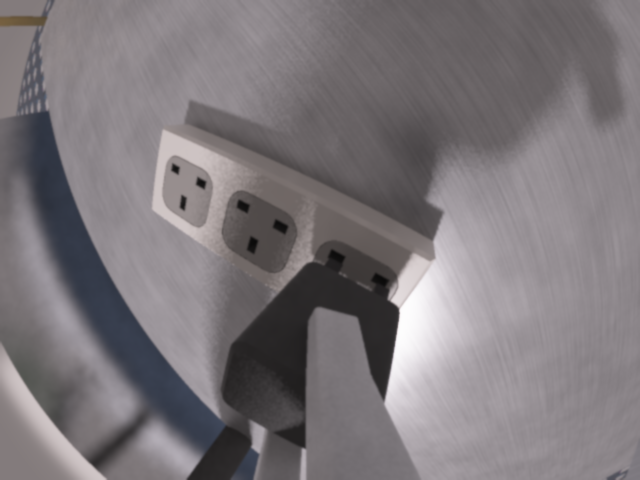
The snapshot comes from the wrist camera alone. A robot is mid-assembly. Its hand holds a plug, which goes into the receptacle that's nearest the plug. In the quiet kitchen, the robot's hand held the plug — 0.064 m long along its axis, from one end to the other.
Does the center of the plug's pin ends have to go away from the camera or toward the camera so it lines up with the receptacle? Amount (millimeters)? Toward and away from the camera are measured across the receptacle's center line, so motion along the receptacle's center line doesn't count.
Away, 1 mm
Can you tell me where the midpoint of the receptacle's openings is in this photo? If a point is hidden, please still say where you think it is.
[349, 284]
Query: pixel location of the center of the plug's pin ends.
[348, 293]
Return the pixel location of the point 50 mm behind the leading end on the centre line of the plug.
[305, 379]
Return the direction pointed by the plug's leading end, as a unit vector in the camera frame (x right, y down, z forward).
[0.33, -0.34, 0.88]
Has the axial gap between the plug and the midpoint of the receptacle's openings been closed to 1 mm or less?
No
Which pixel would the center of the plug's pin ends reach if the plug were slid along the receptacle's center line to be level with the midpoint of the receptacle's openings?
[352, 284]
